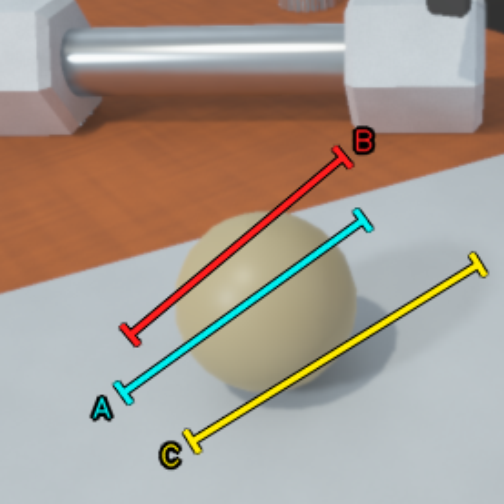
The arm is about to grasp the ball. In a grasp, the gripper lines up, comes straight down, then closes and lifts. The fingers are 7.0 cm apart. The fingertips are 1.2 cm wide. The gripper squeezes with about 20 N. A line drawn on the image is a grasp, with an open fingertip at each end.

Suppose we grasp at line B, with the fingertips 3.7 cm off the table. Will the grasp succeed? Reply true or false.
false
